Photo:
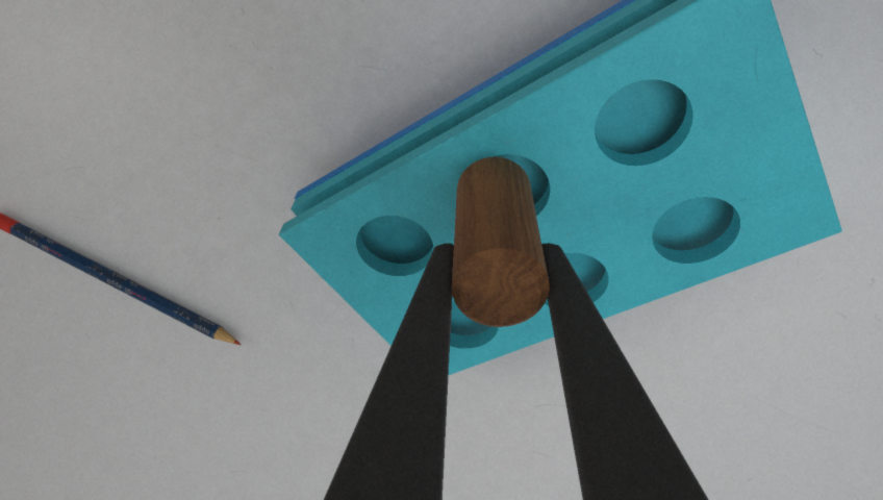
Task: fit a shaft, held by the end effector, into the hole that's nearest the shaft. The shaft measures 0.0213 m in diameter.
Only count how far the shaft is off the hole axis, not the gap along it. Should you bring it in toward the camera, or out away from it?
Out away from it
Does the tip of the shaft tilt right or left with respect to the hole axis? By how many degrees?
Left, 2 degrees
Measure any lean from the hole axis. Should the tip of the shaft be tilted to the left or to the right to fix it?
The tip should be tilted to the right.
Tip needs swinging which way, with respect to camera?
Toward the camera.
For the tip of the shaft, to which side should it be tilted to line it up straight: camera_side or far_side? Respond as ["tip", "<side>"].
["tip", "camera_side"]
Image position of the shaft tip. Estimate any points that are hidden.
(493, 188)
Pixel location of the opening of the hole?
(506, 191)
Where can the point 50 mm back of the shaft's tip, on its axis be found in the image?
(500, 289)
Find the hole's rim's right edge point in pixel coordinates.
(550, 191)
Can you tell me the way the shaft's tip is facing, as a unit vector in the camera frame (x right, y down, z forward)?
[0.05, -0.53, 0.85]
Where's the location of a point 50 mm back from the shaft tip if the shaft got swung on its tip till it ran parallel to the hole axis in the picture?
(492, 310)
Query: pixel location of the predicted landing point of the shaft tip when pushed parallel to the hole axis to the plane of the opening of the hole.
(493, 183)
